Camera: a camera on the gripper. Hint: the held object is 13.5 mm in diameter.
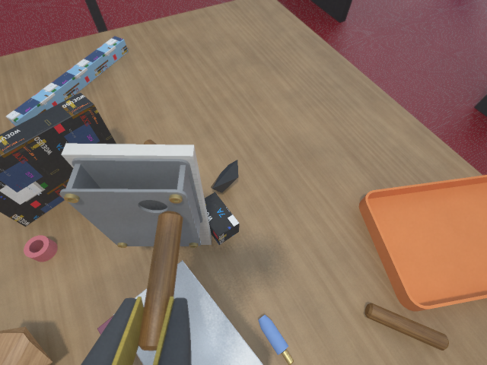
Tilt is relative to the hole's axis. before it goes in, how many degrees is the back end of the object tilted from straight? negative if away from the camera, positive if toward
-6°

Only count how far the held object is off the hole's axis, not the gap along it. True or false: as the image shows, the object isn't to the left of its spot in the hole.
True

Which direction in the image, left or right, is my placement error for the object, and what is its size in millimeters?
Right, 10.4 mm

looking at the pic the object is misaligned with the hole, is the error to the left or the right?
to the right
